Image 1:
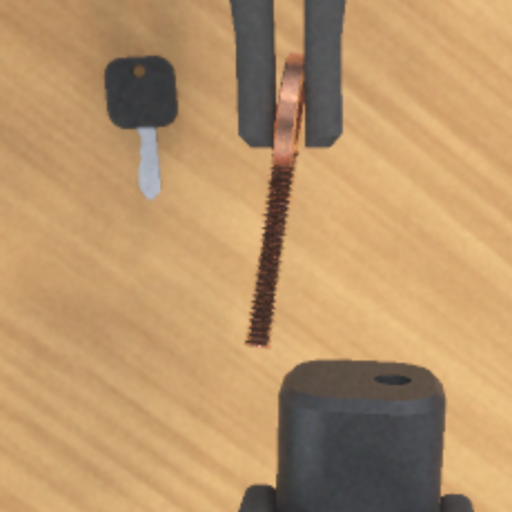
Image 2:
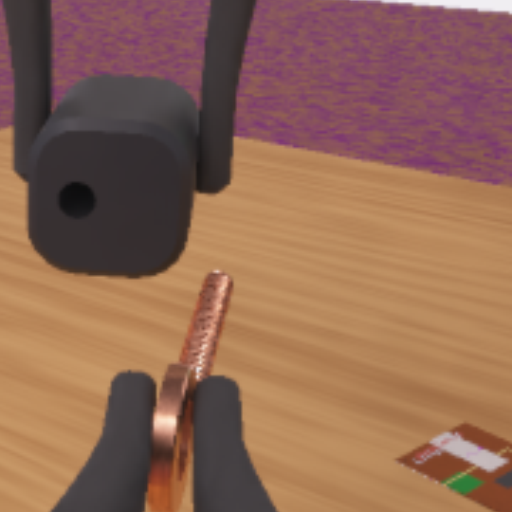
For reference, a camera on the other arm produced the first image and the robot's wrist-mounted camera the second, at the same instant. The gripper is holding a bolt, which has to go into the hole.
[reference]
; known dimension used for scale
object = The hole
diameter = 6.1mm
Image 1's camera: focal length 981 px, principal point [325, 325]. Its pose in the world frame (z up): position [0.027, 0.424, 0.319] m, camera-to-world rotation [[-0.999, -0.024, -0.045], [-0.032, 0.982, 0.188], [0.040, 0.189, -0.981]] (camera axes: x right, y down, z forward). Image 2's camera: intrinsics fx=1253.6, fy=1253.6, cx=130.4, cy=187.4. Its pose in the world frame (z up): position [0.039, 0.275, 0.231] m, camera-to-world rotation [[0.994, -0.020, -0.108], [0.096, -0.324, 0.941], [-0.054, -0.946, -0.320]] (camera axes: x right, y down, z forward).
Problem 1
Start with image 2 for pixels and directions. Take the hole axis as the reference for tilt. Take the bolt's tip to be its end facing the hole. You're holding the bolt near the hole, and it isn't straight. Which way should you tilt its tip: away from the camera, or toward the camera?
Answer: away
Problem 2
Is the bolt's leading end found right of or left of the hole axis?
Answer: right
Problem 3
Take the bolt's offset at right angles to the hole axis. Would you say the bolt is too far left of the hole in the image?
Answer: No
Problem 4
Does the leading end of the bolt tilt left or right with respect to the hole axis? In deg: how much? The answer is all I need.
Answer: 4° right
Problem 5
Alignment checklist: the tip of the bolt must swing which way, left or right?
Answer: left
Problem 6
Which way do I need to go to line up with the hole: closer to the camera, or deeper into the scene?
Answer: Closer to the camera.
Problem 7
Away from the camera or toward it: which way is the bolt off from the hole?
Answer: away
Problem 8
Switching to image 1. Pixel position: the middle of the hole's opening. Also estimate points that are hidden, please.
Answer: [392, 379]
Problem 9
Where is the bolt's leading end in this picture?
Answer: [257, 346]
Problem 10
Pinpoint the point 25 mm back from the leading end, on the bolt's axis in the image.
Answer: [278, 203]
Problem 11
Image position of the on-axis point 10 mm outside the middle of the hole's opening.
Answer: [395, 319]
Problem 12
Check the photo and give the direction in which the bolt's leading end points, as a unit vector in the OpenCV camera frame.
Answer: [-0.15, 0.99, 0.06]
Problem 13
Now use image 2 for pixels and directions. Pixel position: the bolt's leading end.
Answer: [218, 283]
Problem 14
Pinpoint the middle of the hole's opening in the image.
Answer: [76, 200]
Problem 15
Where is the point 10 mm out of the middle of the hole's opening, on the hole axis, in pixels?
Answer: [67, 220]
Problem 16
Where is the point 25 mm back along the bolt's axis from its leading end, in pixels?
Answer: [193, 371]
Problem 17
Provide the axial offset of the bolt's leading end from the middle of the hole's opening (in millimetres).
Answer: 2
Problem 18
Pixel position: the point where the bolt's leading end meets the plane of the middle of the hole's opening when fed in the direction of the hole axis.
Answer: [219, 279]
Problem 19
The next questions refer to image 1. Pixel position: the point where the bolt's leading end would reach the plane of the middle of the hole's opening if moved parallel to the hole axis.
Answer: [257, 355]
